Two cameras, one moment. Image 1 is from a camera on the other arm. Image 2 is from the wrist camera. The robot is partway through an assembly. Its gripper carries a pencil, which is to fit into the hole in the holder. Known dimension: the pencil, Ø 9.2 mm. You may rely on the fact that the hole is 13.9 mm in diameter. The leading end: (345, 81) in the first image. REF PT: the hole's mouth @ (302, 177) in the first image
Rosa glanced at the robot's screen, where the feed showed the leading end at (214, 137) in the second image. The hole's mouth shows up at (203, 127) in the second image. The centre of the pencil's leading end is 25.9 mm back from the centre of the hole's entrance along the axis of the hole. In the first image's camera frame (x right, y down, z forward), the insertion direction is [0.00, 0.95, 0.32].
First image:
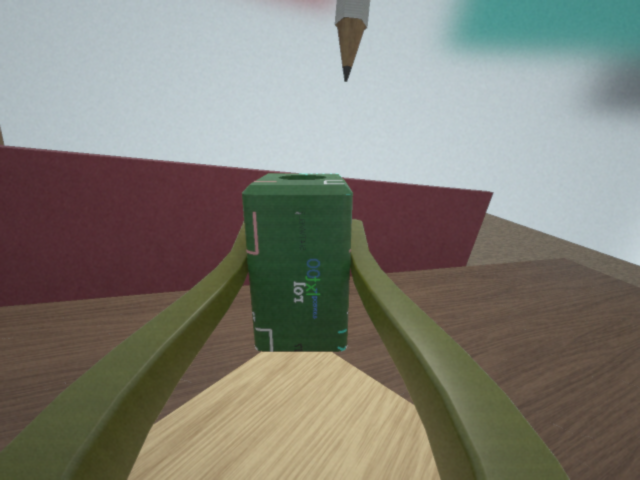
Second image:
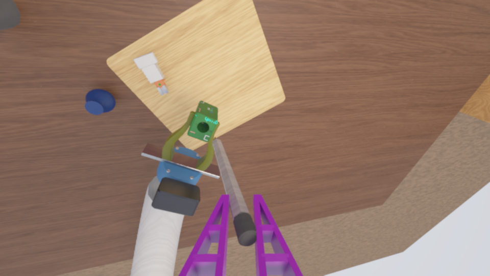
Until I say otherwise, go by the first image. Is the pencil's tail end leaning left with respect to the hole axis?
no
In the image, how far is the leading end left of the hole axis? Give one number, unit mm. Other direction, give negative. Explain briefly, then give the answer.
Leading end at (345, 81), hole at (302, 177)
Gap along the axis ≈ 25.9 mm
Pushed straight in, it lands at (343, 174)
Its miss has a component of 40.8 px right
Scale that way ≈ 3.34 px/mm
Offset = 40.8 / 3.34 = 12.2 mm
Answer: -12.2
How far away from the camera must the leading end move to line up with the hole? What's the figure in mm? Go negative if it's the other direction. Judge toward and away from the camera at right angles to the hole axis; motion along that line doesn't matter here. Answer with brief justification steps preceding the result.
The first image: leading end at (345, 81), hole at (302, 177)
The second image: leading end at (214, 137), hole at (203, 127)
Let g be the gap along the axis, d the offset away from the first image's camera, and s the offset to the right in the first image
s ≈ 12.2 mm
In the first image it looks 26.4 mm out along the axis: 0.99 g + 0.11 d - 0.01 s = 26.4
In the second image it looks 7.7 mm out along the axis: 0.45 g - 0.88 d + 0.19 s = 7.7
Solving: g = 26.0 mm, d = 7.2 mm
Answer: -7.2
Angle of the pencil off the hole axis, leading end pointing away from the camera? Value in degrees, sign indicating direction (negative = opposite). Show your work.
If it were straight, the pencil would be seen about 100° from end-on
It's seen about 111° from end-on
Its tail end leans 111 - 100 = 11° away from the camera, so its leading end points towards the camera
Answer: -11
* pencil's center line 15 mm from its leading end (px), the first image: (351, 23)
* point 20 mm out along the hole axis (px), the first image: (301, 100)
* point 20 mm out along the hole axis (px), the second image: (201, 135)
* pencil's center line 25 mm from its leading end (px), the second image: (218, 147)
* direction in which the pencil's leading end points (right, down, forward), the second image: [-0.27, -0.37, 0.89]
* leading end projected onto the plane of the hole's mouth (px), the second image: (215, 126)
